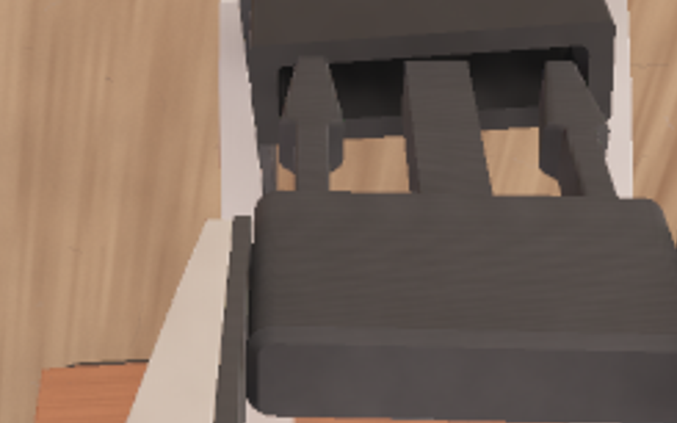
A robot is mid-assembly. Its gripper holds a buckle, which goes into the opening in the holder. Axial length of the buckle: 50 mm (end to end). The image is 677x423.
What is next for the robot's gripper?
Roll the buckle 6° counterclockwise, as seen from its tail end. Then slide it straight in.

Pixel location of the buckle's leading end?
(433, 85)

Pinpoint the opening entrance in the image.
(431, 85)

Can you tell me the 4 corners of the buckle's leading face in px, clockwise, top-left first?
(296, 56), (575, 61), (568, 114), (295, 109)

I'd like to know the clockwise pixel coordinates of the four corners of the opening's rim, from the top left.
(273, 67), (589, 44), (587, 102), (279, 123)

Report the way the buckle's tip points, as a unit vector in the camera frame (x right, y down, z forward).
[0.03, -0.56, 0.83]

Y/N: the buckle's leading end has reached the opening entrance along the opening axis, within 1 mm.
yes

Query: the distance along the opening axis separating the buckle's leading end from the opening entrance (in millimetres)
0.2 mm

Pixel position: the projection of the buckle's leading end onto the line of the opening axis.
(431, 86)

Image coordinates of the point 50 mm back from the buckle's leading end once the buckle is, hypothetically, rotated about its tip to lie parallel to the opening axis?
(480, 385)

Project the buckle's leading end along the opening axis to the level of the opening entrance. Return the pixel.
(433, 84)
